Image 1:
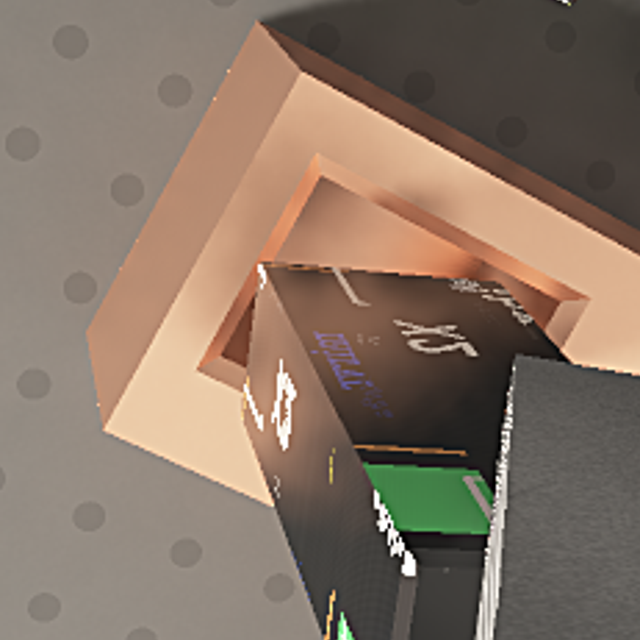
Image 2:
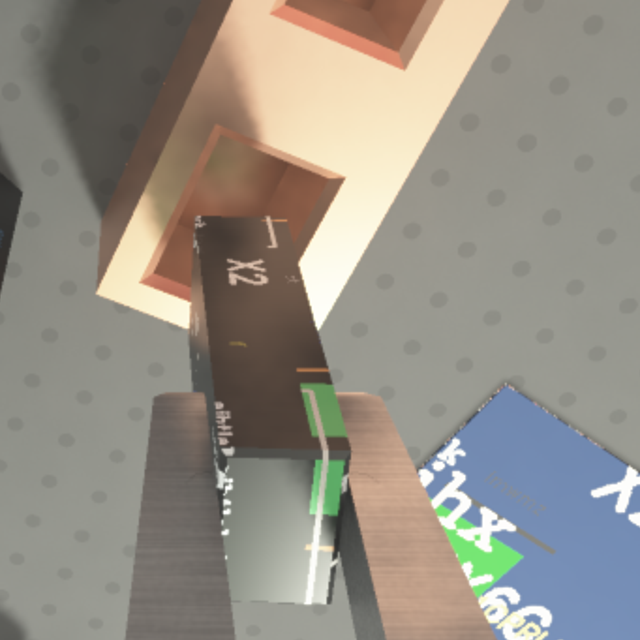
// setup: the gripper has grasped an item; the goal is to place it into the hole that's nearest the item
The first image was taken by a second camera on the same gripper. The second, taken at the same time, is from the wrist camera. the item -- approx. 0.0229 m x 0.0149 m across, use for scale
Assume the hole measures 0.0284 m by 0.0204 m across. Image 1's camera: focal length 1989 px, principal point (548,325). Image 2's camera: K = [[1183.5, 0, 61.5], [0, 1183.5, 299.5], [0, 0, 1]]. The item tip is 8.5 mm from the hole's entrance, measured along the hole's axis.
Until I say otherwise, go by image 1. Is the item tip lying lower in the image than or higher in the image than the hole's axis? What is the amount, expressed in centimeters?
0.18 cm higher
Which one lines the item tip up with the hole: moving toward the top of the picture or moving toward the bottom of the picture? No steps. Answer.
Down
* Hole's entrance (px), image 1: (397,333)
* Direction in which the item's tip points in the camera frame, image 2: [0.06, -0.46, 0.89]
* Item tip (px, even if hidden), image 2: (235,276)
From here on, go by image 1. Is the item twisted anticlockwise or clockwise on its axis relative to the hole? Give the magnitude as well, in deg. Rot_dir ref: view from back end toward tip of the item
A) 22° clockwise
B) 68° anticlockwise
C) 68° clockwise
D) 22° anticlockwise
D
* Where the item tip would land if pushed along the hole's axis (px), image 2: (231,255)
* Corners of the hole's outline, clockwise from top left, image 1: (324,179), (566,306), (466,478), (222,361)
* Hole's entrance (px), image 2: (239,231)
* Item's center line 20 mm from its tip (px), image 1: (412,416)
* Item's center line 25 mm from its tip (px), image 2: (247,350)
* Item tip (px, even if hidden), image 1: (369,345)
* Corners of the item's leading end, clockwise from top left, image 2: (199,218), (280,220), (270,332), (193,330)
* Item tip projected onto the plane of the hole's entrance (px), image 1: (353,319)
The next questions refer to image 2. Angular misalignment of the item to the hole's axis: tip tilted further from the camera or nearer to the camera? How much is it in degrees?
0°
